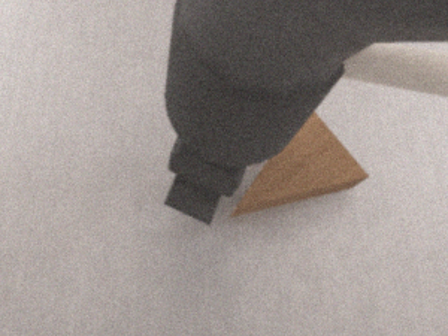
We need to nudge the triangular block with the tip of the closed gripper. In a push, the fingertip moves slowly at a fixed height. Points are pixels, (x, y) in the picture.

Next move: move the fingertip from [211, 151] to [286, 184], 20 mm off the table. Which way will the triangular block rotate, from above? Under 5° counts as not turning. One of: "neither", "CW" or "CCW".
CCW
